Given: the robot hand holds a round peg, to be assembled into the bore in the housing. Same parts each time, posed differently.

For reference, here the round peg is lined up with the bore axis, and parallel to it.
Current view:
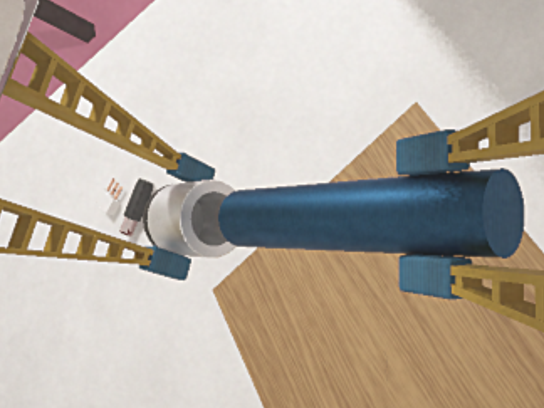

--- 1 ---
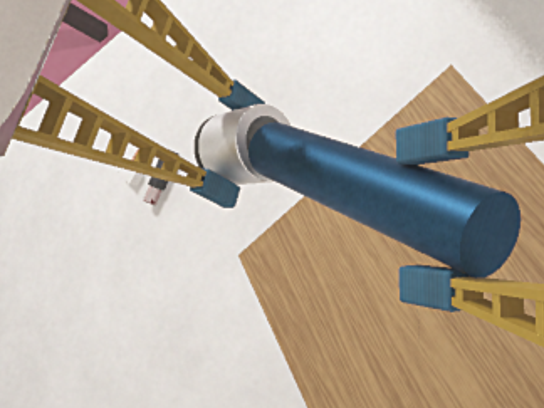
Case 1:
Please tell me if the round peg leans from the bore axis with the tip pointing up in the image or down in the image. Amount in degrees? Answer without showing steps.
15° up

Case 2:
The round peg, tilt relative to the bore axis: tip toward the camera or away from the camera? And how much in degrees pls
13° away

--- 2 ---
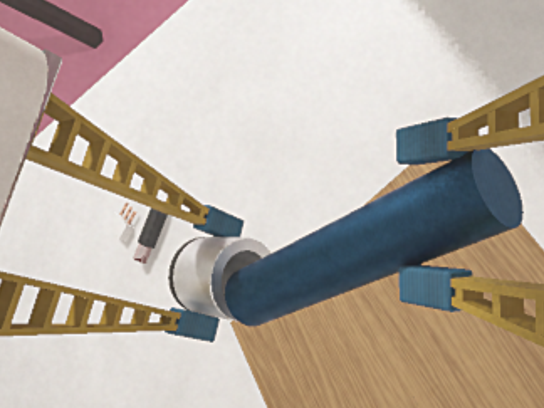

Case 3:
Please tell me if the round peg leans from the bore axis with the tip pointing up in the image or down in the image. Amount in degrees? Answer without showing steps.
20° down

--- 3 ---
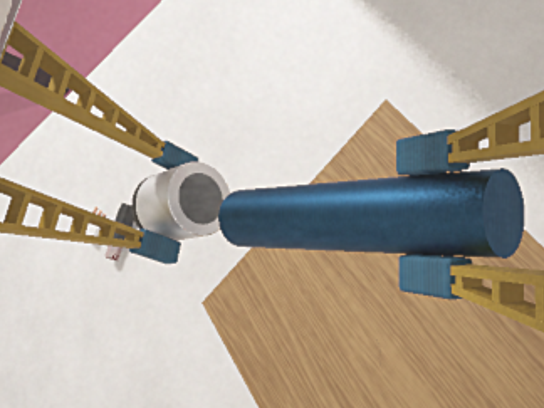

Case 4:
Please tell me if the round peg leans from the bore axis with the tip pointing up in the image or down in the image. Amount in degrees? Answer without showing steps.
6° up

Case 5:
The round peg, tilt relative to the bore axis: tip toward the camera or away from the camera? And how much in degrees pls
3° away

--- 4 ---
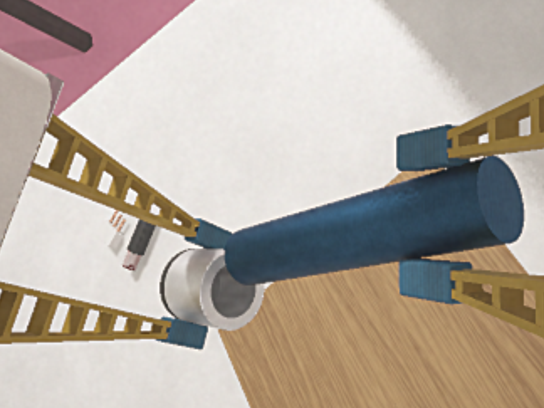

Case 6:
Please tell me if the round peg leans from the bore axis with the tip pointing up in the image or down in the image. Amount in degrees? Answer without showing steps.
9° down

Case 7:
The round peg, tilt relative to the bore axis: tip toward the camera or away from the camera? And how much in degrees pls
4° away

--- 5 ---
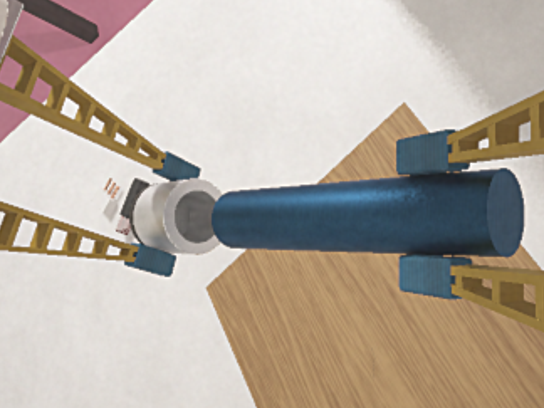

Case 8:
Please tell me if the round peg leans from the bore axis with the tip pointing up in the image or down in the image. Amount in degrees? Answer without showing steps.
0°

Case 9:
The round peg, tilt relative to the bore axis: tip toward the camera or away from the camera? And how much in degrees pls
3° toward

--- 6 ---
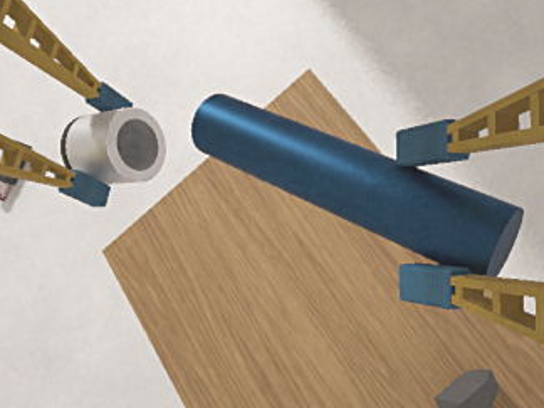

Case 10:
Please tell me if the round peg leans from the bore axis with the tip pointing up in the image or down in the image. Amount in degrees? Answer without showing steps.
23° up

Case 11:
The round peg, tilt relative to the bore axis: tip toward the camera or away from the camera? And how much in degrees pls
6° away

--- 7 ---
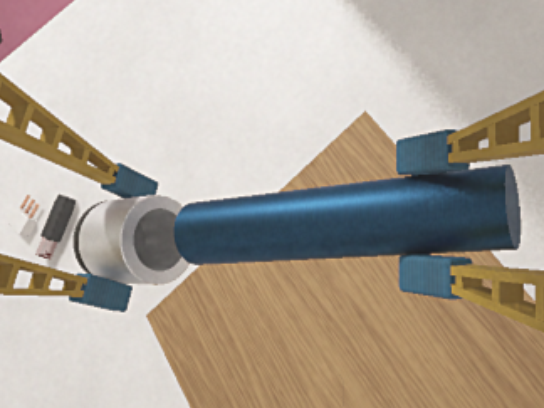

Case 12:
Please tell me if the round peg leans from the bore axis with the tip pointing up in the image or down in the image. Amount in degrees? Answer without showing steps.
2° down

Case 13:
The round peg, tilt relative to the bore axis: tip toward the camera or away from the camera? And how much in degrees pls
9° toward
